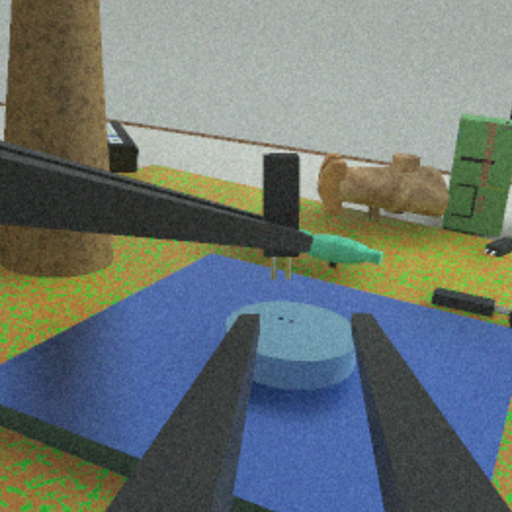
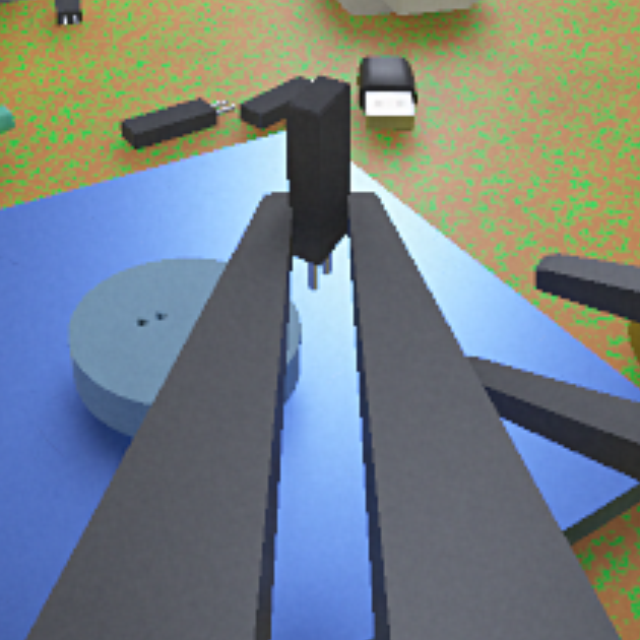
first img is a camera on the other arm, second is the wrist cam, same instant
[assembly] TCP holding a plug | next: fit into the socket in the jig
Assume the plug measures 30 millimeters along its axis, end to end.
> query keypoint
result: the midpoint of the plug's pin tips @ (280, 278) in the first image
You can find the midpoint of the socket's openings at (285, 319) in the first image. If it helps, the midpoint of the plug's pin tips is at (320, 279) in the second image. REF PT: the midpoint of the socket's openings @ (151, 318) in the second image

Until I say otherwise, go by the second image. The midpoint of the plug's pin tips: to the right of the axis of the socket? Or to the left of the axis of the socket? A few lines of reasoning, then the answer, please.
Tip at (320, 279), socket at (151, 318)
Gap along the axis ≈ 26.7 mm
Pushed straight in, it lands at (314, 420)
Its miss has a component of 160.2 px to the right
Scale that way ≈ 6.34 px/mm
Offset = 160.2 / 6.34 = 25.3 mm
So: right

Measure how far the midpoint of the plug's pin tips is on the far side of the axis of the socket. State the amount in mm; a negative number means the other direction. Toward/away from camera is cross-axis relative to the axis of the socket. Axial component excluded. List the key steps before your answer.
The second image: tip at (320, 279), socket at (151, 318)
The first image: tip at (280, 278), socket at (285, 319)
Let g be the gap along the axis, d the offset away from the second image's camera, and s the offset to the right in the second image
s ≈ 25.3 mm
In the second image it looks 3.4 mm out along the axis: 0.78 g + 0.63 d - 0.06 s = 3.4
In the first image it looks -2.1 mm across the axis (right is positive): 0.75 d + 0.66 s = -2.1
Solving: g = 26.5 mm, d = -25.1 mm
So: -25.1

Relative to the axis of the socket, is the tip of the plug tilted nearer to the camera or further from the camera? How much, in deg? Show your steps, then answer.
If it were straight, the plug would be seen about 53° from end-on
It's seen about 48° from end-on
Its top leans 53 - 48 = 5° nearer to the camera, so its tip points further from the camera
So: further, 5 deg
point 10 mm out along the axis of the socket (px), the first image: (288, 288)
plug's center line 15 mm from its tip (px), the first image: (280, 217)
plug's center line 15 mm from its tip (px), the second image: (319, 191)
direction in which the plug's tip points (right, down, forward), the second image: [0.02, 0.86, 0.51]
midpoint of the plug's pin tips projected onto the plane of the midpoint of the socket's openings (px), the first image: (270, 379)

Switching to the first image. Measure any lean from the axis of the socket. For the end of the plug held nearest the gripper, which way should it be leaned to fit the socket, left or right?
right

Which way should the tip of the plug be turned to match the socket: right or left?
Left
